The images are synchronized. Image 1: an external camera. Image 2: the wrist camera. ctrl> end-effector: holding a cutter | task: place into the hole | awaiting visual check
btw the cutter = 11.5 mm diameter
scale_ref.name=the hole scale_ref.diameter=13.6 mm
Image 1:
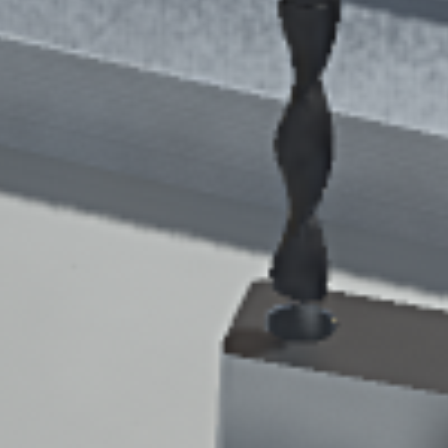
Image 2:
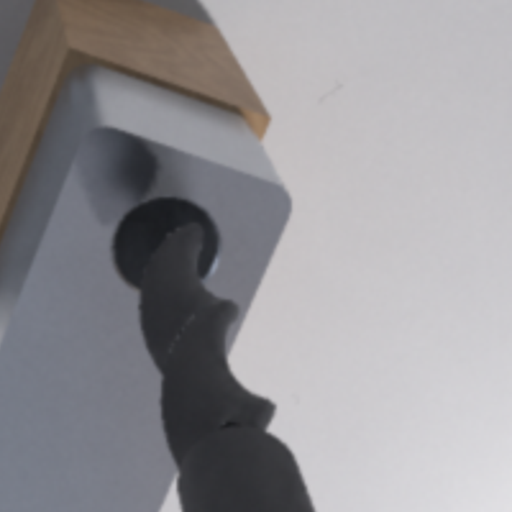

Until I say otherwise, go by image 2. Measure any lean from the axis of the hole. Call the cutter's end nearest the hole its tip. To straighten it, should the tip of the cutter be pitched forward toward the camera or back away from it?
The tip should be pitched forward toward the camera.

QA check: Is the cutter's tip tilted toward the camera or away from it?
The tip is tilted 2° away from the camera.

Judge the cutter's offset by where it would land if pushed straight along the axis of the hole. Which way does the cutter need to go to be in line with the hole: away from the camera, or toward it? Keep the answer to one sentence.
It needs to go away from the camera.
